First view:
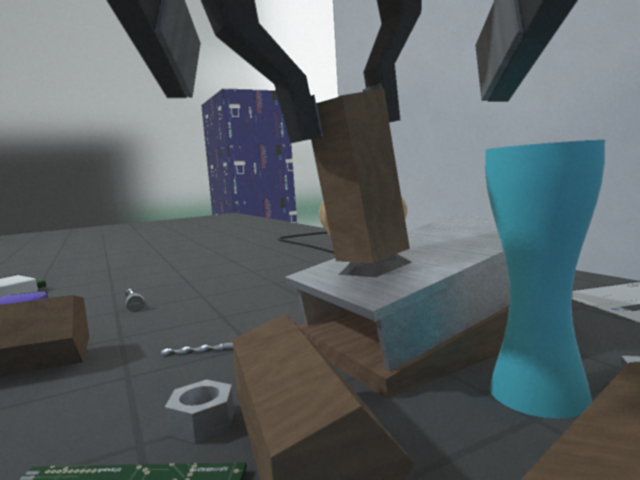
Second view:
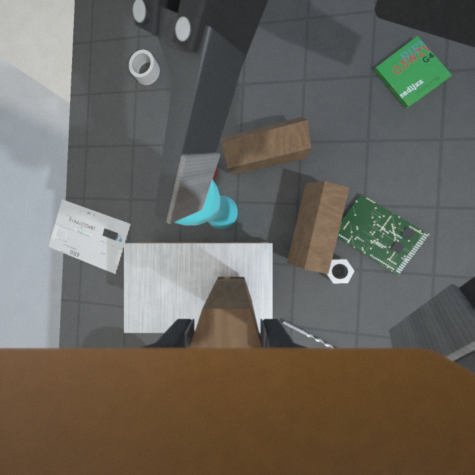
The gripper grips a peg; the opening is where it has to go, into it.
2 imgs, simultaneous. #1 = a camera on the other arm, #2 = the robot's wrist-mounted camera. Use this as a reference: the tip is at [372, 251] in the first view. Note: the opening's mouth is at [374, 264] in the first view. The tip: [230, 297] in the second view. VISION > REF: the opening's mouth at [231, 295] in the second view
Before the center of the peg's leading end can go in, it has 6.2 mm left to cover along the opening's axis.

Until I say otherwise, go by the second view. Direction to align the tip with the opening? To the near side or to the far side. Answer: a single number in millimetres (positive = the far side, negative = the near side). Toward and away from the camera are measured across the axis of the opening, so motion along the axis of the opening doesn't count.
0
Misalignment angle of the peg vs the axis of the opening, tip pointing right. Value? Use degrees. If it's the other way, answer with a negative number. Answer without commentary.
-0.1
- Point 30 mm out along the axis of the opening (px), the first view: [362, 199]
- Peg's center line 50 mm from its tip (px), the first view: [351, 138]
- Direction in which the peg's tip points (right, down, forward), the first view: [0.20, 0.95, 0.23]
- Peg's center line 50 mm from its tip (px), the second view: [227, 325]
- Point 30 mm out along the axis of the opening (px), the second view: [229, 308]
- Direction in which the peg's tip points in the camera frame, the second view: [0.00, 0.00, 1.00]
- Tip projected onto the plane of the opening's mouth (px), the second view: [231, 295]
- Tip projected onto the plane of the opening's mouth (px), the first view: [374, 264]
